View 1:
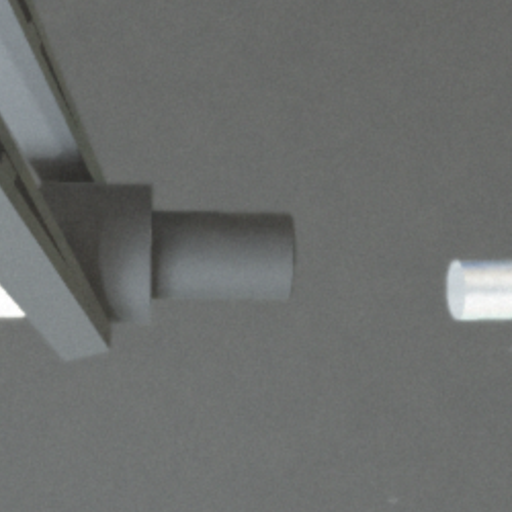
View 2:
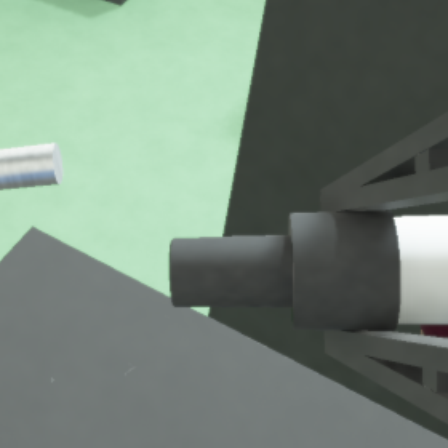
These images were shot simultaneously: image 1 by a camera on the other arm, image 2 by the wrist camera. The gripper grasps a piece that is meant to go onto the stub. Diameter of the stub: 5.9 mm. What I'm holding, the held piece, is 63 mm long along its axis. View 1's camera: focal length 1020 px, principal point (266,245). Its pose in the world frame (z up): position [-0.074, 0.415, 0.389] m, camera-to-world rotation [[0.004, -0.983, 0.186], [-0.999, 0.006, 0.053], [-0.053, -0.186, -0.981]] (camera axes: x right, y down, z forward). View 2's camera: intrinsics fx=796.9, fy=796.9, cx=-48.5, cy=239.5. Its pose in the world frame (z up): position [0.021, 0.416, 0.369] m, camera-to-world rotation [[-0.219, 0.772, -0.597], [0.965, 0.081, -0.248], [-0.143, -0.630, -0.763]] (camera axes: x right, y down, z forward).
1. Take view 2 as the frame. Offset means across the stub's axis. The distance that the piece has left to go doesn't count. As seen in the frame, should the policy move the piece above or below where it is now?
Above

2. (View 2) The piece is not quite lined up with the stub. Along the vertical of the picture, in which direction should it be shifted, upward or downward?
Upward

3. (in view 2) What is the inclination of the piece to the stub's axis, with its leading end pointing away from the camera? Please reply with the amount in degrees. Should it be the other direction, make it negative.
0

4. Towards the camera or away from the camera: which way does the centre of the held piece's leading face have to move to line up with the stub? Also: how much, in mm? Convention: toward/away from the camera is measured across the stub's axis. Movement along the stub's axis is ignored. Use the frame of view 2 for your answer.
8.8 mm towards

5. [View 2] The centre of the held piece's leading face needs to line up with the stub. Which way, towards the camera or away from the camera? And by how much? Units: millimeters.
8.8 mm towards
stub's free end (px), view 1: (456,290)
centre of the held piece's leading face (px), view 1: (290,256)
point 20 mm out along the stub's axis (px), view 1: (259,295)
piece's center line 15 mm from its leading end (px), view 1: (161,254)
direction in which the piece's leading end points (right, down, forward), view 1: [0.99, 0.02, 0.10]
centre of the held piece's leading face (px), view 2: (172,272)
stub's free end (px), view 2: (57,163)
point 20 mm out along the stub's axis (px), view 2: (203,147)
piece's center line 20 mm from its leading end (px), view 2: (321,271)
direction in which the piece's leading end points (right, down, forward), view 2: [-0.93, 0.02, 0.36]
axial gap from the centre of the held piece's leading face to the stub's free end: 13.8 mm
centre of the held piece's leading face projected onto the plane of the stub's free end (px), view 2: (79,277)
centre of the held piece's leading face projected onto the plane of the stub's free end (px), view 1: (404,253)
